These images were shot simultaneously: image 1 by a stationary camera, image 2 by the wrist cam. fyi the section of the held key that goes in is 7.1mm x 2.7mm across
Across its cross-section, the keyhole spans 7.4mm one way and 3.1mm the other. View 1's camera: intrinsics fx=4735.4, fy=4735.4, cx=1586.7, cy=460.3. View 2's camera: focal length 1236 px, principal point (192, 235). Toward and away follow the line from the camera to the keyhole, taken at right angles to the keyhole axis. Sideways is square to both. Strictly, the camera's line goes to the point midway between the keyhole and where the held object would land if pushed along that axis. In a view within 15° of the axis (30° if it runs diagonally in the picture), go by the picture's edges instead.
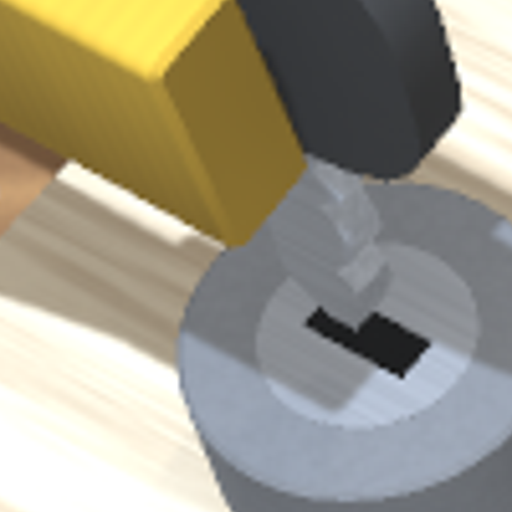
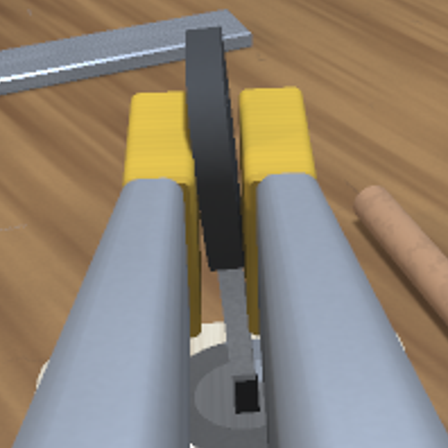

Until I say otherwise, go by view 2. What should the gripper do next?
It's lined up and straight, so slide it straight in.
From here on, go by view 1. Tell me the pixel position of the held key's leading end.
(356, 305)
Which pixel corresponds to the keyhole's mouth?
(367, 334)
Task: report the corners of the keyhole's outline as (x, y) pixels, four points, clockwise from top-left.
(333, 288), (433, 342), (402, 380), (302, 325)
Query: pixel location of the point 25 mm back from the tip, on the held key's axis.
(273, 57)
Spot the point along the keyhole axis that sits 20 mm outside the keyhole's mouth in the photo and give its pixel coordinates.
(302, 143)
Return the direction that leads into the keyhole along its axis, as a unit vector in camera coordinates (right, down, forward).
[-0.04, 0.51, 0.86]
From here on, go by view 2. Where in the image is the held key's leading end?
(244, 375)
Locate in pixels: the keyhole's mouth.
(246, 393)
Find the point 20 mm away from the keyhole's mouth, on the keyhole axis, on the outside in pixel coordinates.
(230, 261)
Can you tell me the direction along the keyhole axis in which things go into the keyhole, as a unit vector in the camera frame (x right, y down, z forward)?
[0.11, 0.83, 0.54]
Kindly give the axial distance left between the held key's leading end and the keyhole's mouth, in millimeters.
3.1 mm
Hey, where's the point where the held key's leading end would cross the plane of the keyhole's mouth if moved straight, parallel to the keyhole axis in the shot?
(246, 394)
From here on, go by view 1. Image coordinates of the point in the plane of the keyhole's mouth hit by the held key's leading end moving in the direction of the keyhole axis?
(366, 333)
